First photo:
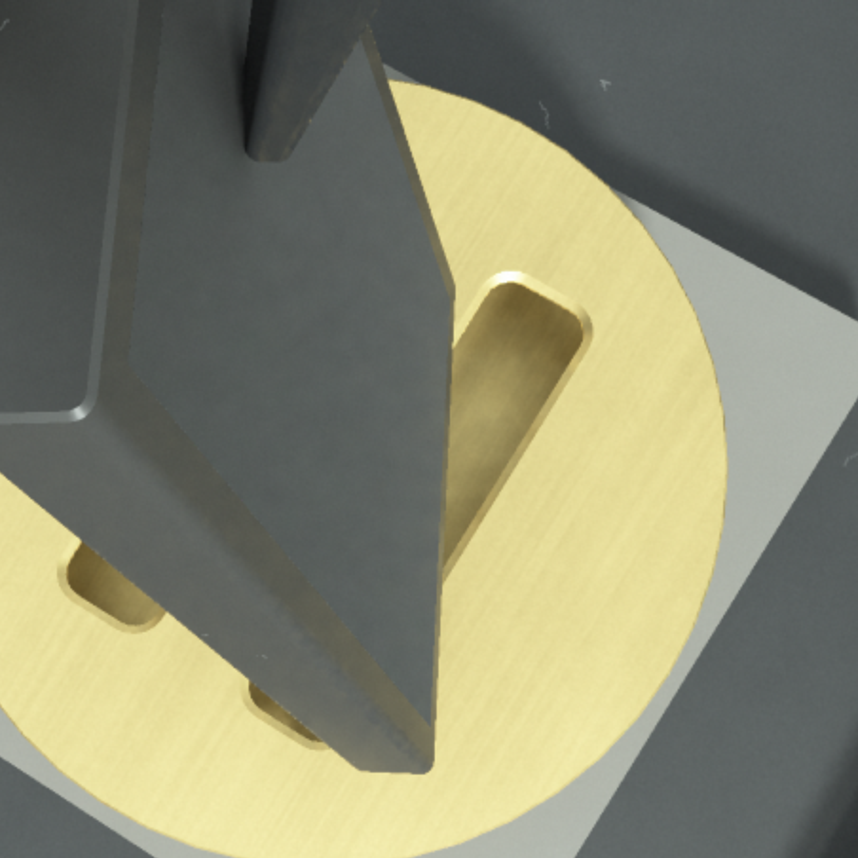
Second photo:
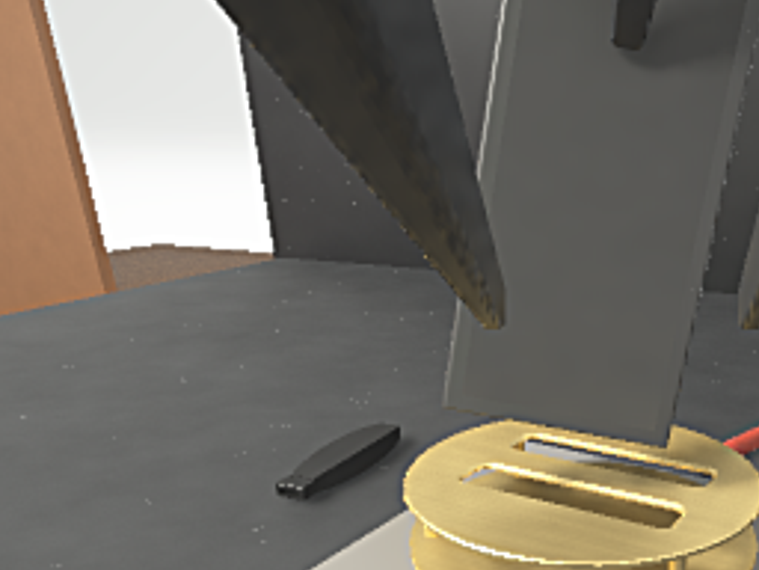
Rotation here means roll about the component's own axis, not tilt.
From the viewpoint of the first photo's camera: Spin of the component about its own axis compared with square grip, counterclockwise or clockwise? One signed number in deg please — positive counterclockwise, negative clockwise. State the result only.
-6
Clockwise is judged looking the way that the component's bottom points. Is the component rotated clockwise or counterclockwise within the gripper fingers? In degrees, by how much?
clockwise, 6°
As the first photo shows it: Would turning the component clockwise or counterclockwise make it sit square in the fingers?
counterclockwise
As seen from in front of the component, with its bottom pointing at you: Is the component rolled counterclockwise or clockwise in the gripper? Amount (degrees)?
counterclockwise, 6°
